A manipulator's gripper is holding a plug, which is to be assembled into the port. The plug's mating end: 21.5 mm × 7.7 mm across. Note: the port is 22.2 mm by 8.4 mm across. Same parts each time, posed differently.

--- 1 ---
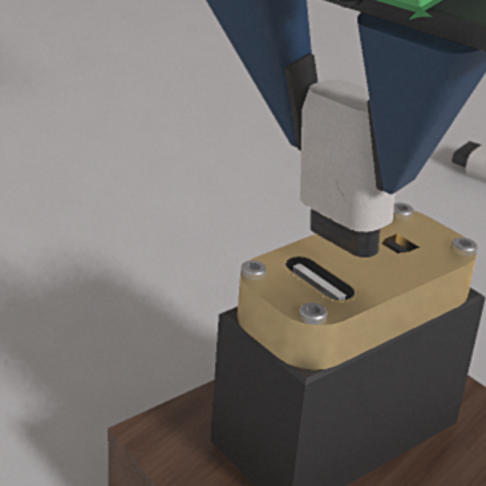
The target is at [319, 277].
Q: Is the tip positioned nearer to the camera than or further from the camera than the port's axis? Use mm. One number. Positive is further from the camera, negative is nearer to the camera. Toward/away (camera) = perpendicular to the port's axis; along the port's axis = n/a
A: 4.3
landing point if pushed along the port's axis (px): [338, 271]

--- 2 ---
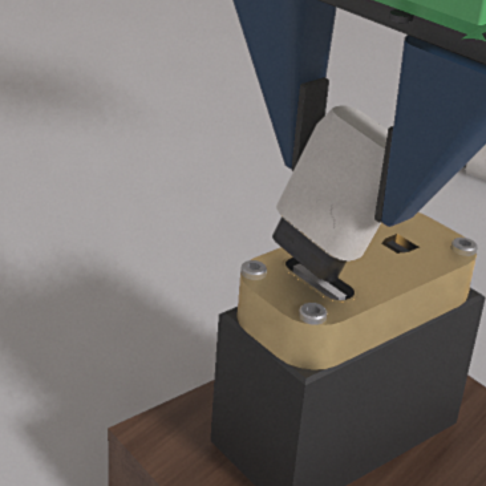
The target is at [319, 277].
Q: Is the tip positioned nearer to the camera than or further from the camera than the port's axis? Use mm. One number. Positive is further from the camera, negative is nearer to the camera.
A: 4.4
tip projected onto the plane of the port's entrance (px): [302, 266]

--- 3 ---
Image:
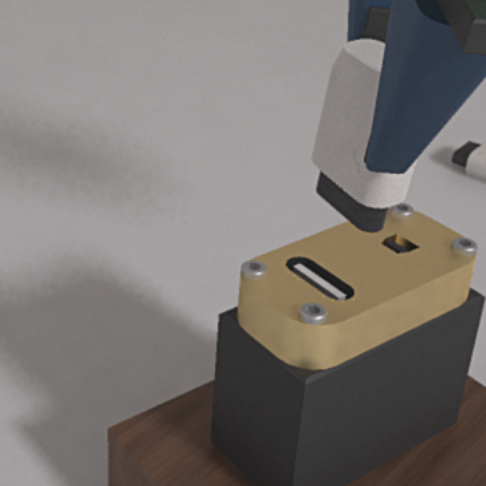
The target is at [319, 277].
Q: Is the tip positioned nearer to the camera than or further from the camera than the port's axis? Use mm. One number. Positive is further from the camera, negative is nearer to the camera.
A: -3.5
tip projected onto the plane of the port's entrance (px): [337, 288]

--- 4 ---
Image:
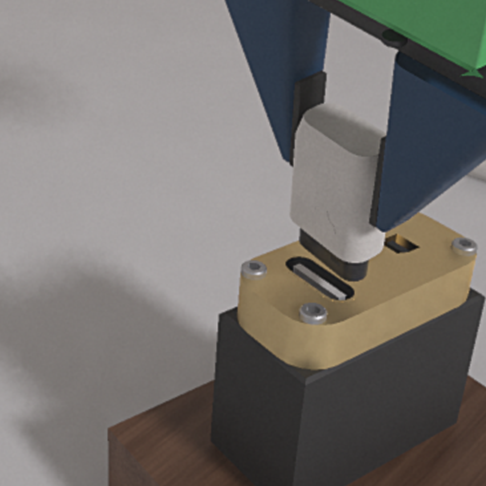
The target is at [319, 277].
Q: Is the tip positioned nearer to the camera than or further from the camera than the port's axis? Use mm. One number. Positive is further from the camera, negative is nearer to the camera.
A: -1.6
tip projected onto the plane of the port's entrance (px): [328, 282]

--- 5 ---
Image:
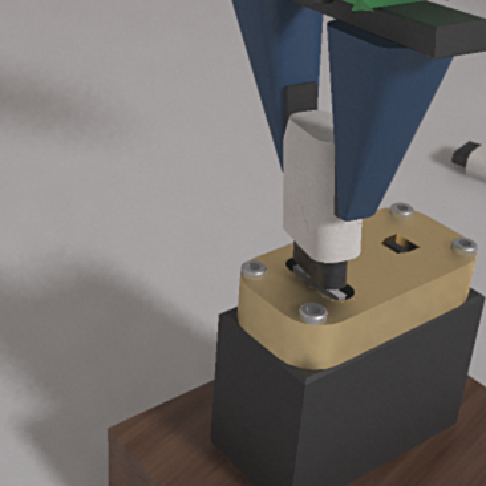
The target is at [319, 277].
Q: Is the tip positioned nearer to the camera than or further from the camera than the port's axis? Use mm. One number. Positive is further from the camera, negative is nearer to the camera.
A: 0.2
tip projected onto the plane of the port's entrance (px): [318, 277]

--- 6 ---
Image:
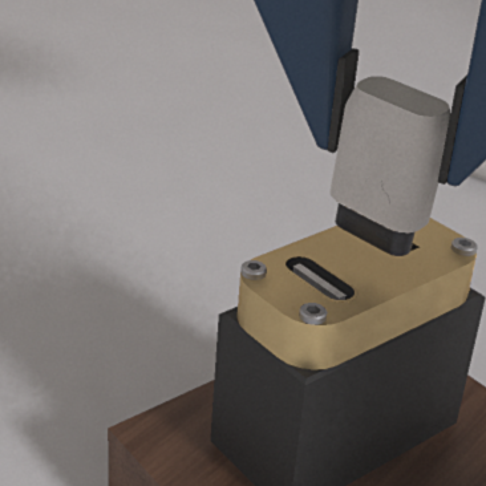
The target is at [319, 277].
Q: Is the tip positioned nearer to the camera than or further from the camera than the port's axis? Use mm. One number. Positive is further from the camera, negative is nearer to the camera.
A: 5.0
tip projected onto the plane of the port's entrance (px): [365, 274]

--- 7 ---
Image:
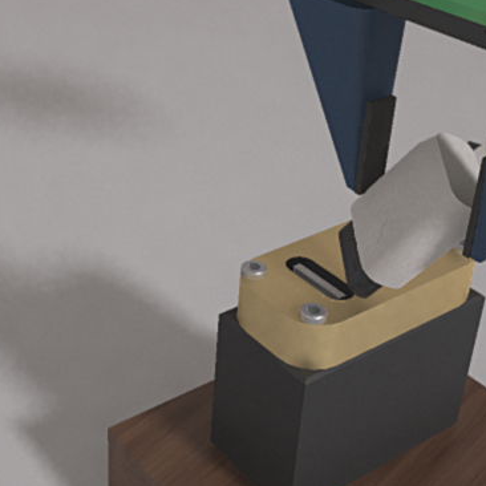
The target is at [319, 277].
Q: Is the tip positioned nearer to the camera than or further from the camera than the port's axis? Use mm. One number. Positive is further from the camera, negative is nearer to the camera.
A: -1.2
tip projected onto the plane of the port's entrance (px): [350, 285]

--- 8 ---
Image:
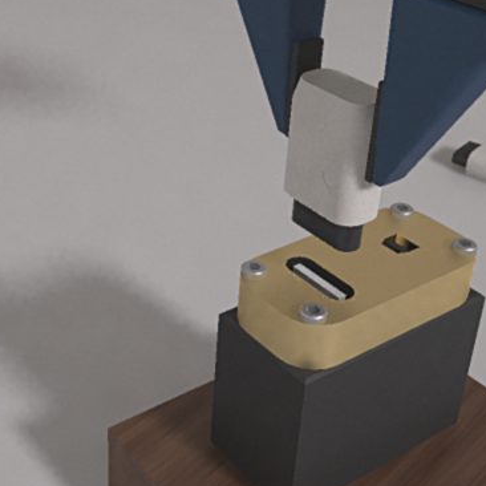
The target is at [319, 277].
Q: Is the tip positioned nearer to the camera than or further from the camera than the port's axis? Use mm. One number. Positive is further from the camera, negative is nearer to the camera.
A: 0.0
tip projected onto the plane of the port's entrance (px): [319, 277]
